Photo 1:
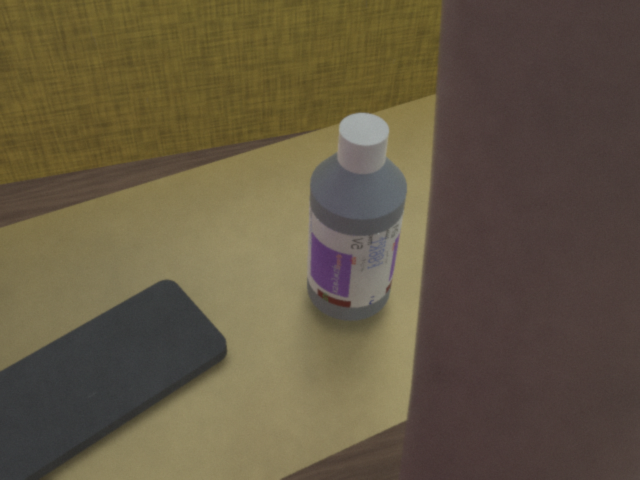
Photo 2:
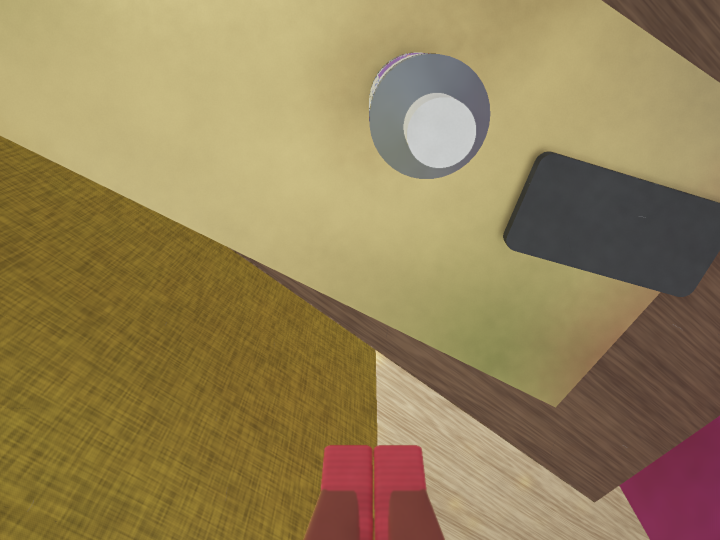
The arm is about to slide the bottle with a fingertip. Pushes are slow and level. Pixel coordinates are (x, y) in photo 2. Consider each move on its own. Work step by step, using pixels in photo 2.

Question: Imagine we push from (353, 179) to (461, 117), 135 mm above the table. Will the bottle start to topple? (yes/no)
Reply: Center of mass: (421, 110)
The push is 135 mm up, and the edge of the base is 29 mm past the center of mass.
Tipping takes table friction over about 0.2, and most tables have more.
Answer: yes

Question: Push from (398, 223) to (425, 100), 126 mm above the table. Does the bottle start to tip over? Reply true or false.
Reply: Center of mass: (421, 110)
The push is 126 mm up, and the edge of the base is 29 mm past the center of mass.
Tipping takes table friction over about 0.2, and most tables have more.
Answer: true
